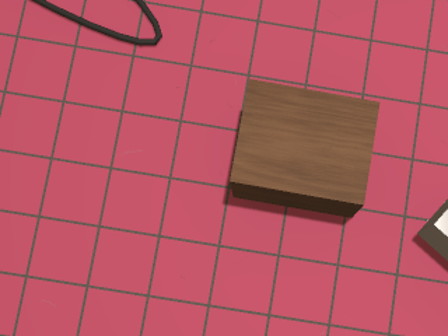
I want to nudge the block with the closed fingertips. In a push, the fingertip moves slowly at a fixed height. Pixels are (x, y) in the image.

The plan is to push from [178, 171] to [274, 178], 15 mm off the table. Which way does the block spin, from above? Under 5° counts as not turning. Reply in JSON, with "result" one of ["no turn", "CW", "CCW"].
{"result": "CCW"}
